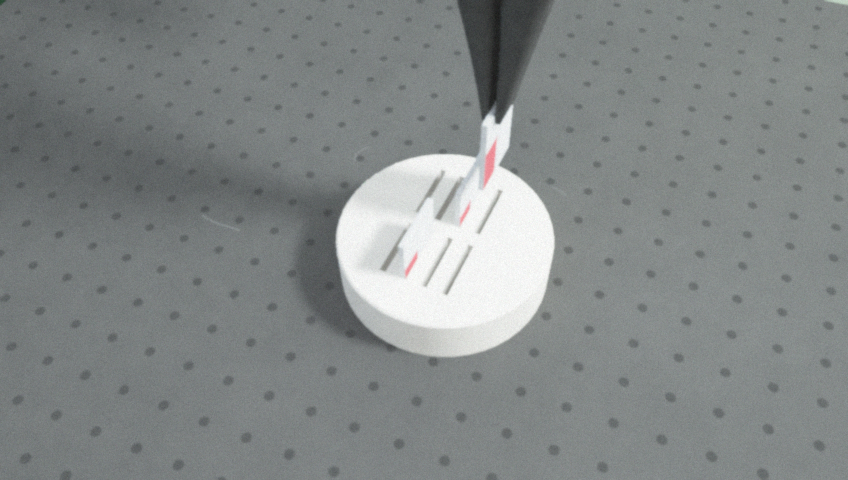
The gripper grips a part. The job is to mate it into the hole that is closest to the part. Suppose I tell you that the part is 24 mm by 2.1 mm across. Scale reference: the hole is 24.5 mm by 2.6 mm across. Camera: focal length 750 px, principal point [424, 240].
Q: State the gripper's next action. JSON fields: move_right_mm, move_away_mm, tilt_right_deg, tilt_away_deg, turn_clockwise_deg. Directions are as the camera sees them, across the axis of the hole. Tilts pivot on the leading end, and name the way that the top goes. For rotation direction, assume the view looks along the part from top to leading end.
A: {"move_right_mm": -0.1, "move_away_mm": -0.2, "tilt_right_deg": 0, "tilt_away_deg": 0, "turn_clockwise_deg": 0}
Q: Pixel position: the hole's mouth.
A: [489, 211]
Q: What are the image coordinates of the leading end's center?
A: [493, 167]
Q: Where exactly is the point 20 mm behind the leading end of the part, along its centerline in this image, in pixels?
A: [496, 128]
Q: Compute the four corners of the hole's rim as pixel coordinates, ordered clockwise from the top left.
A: [497, 188], [503, 190], [480, 235], [473, 232]
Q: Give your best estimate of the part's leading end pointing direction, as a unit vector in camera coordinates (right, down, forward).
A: [0.02, 0.60, 0.80]
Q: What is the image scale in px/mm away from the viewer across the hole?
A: 2.0
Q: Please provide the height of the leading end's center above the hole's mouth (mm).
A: 24.7 mm
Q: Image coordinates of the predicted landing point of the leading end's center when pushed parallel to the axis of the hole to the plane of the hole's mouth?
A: [489, 210]
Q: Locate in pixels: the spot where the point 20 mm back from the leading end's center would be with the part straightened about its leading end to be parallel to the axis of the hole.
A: [496, 128]
